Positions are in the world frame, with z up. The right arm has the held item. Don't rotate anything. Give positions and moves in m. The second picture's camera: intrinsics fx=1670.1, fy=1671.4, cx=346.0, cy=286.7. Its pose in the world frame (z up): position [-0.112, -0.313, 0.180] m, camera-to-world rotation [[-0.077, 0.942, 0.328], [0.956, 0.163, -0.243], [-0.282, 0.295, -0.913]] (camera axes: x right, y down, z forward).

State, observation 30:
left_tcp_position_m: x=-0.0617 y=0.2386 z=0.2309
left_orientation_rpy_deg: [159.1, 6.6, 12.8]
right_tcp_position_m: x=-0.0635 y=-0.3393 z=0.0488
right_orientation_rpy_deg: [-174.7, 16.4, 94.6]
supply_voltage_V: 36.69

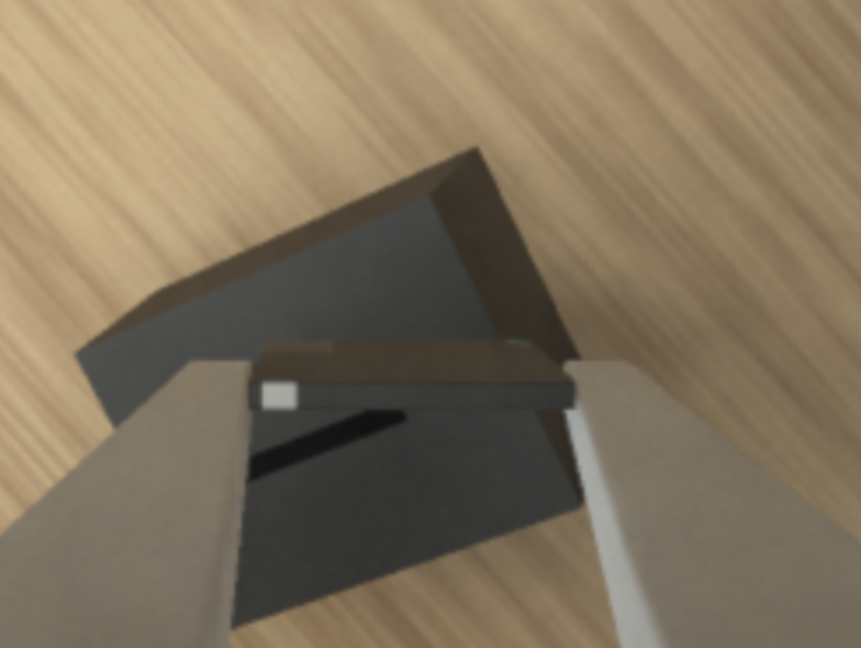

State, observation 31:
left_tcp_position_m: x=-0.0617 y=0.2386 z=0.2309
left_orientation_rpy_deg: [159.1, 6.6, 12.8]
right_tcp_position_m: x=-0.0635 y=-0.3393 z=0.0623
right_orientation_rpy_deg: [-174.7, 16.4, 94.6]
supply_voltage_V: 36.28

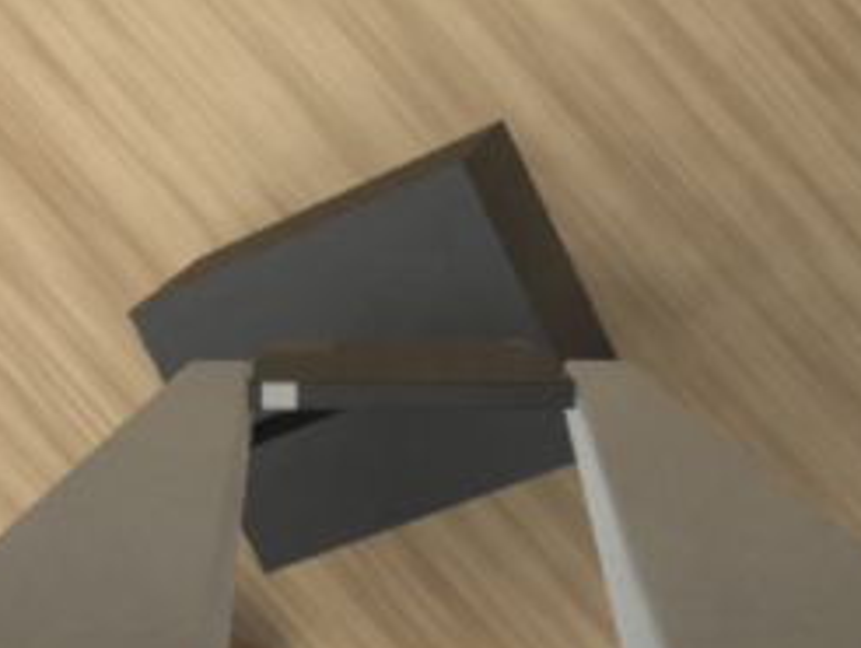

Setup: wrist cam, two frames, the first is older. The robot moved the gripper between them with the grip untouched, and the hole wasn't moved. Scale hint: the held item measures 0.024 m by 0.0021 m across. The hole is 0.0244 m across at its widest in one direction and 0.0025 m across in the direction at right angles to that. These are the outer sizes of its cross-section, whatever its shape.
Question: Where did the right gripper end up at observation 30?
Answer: x=-0.0635 y=-0.3393 z=0.0488
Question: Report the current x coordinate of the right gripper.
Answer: -0.0635
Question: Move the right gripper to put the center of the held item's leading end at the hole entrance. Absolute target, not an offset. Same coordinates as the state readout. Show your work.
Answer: Now at x=-0.0635 y=-0.3393 z=0.0623
Move by x=0.0142 y=-0.0105 z=-0.0183
x: -0.0635 + 0.0142 = -0.0493
y: -0.3393 - 0.0105 = -0.3498
z: 0.0623 - 0.0183 = 0.0440
Answer: x=-0.0493 y=-0.3498 z=0.0440
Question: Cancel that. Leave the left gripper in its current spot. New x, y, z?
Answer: x=-0.0617 y=0.2386 z=0.2309
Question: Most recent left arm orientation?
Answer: [159.1, 6.6, 12.8]
